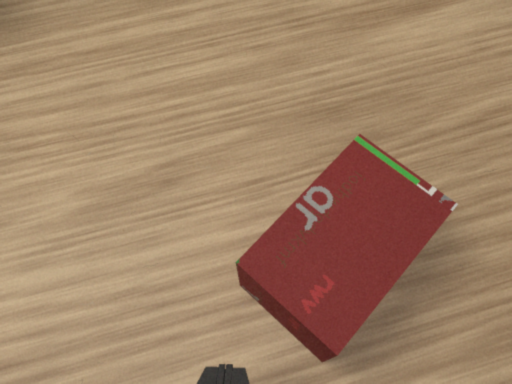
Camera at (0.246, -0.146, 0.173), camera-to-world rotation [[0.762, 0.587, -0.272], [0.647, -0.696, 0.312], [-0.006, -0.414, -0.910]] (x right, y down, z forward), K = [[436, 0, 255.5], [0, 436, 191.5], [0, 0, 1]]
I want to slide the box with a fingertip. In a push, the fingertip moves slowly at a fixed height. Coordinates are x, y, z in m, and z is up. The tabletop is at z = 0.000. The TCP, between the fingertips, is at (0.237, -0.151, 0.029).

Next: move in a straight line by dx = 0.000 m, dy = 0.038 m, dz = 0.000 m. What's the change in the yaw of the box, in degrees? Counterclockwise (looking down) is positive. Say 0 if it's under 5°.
0
